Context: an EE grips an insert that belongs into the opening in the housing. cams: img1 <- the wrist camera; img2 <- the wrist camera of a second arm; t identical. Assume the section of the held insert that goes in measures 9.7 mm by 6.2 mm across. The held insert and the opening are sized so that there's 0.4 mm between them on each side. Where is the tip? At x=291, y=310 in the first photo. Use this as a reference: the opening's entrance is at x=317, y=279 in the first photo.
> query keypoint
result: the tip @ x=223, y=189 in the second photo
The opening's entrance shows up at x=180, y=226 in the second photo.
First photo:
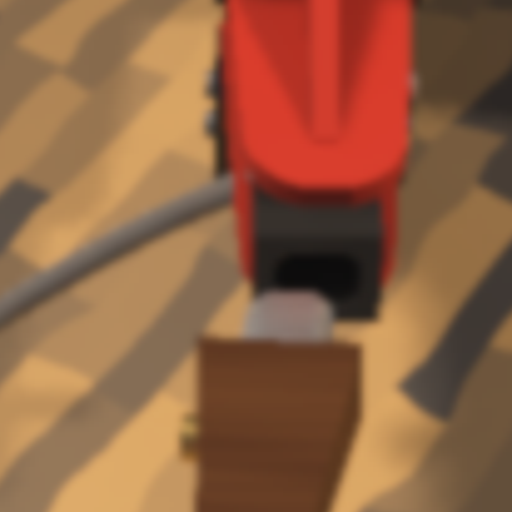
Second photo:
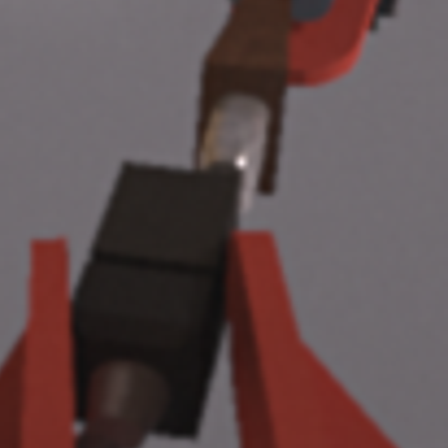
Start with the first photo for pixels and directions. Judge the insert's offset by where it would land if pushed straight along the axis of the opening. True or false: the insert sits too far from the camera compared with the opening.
False
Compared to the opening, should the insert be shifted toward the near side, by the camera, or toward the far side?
Toward the far side, 2.9 mm.
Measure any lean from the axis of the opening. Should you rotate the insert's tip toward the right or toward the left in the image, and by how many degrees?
Toward the left, 6.1°
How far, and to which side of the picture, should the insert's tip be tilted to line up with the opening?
6.1° to the left
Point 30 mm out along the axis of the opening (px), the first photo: x=326, y=429
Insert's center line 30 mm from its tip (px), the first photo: x=264, y=478
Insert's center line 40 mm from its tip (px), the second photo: x=264, y=29
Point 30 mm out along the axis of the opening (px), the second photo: x=228, y=67
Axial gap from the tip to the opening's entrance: 11.0 mm
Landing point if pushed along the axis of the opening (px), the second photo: x=205, y=253
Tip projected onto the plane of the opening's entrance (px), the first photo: x=289, y=260
